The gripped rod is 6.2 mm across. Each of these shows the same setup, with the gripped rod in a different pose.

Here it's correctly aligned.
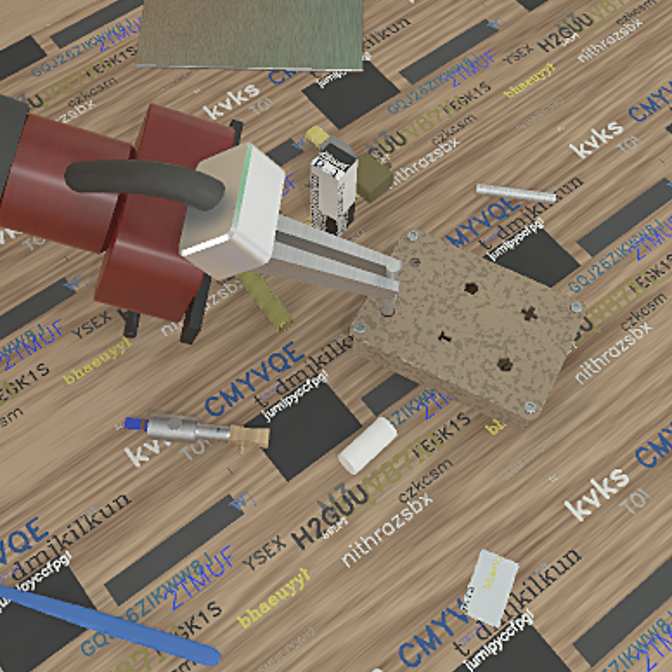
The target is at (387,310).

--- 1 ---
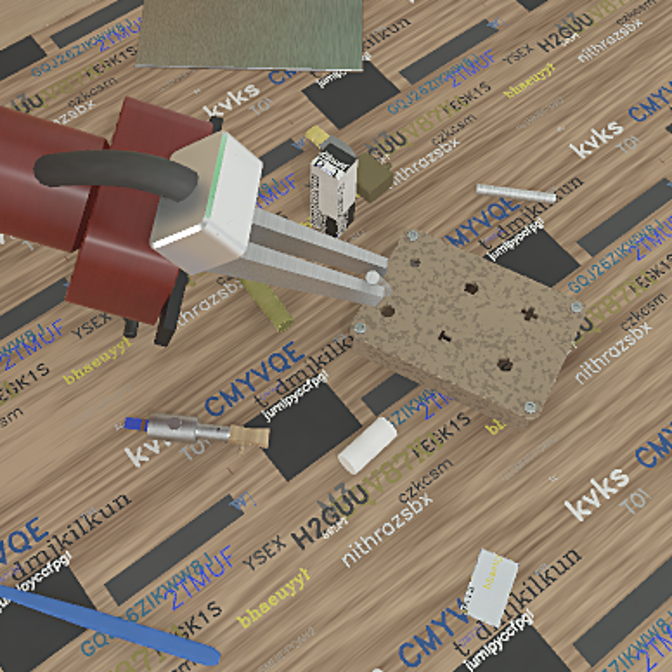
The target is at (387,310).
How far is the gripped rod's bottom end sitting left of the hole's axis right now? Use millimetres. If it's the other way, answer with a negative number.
2

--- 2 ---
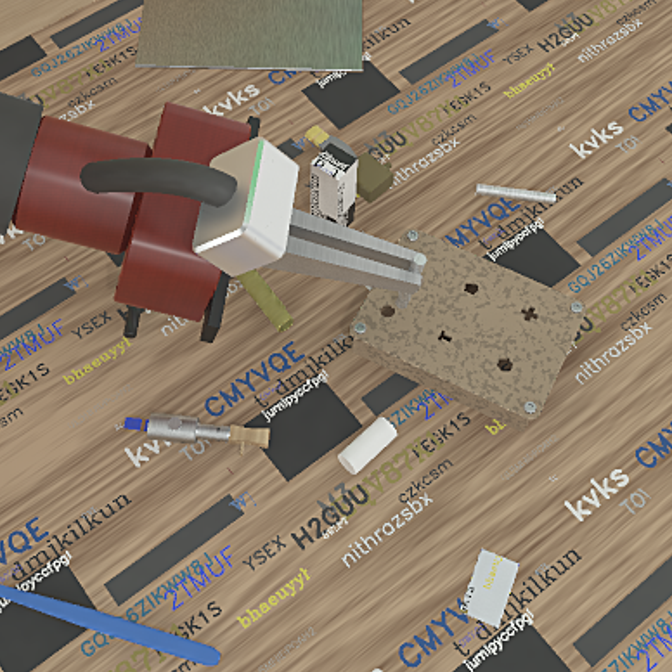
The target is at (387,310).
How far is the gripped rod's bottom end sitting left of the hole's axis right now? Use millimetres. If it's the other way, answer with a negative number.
-6

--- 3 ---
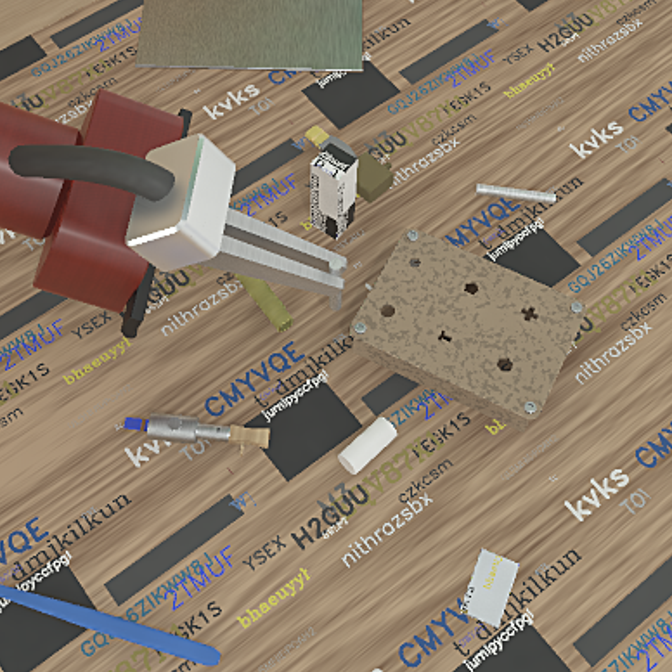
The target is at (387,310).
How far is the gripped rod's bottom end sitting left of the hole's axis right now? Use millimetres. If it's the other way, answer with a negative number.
26

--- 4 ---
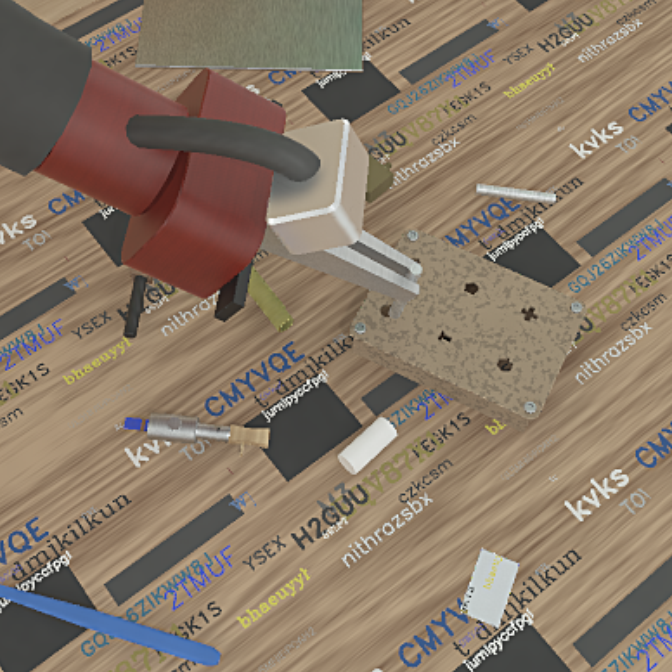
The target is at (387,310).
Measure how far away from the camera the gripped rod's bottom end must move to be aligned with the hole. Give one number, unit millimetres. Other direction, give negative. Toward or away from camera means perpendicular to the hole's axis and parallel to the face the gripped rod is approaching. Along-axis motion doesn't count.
2
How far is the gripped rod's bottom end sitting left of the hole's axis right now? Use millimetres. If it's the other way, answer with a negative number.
-4
